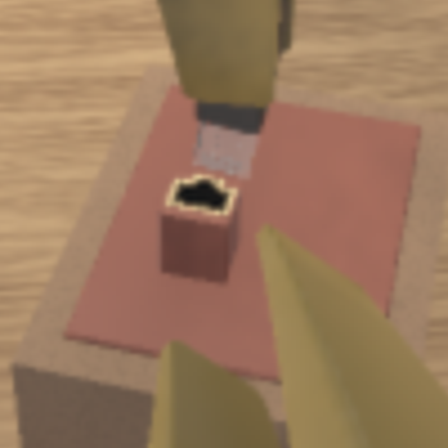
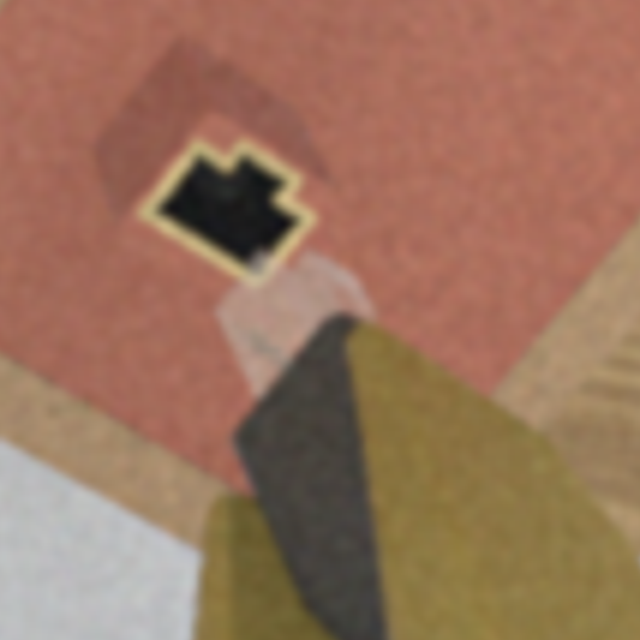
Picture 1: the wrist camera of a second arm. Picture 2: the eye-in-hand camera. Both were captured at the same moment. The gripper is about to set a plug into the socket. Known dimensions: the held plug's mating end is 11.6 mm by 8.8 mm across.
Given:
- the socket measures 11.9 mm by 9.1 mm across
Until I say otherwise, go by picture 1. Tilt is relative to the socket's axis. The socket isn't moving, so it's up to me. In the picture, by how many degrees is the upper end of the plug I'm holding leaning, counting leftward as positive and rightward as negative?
-6°
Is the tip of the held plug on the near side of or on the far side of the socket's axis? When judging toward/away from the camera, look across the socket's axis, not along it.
Near side
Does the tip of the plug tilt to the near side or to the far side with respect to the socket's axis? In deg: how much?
Far side, 1°
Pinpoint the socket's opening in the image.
(201, 197)
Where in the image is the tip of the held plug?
(223, 161)
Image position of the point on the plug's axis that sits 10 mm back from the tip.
(230, 126)
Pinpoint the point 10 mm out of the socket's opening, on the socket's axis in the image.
(202, 162)
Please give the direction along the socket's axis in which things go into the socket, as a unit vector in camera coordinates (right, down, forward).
[-0.01, 0.78, 0.62]
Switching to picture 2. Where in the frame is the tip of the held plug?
(289, 308)
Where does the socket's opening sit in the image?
(228, 215)
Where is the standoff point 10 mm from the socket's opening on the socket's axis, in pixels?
(247, 266)
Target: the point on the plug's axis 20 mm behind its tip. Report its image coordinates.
(359, 441)
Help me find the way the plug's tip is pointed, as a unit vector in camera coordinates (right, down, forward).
[-0.24, -0.42, 0.87]
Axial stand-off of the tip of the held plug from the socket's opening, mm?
12 mm
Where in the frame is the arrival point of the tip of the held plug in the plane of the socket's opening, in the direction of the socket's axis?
(265, 246)
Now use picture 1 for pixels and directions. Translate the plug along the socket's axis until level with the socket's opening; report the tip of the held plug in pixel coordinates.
(221, 202)
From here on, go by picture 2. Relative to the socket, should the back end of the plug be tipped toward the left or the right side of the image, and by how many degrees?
Toward the left side, 4 degrees
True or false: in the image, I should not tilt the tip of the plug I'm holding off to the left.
True
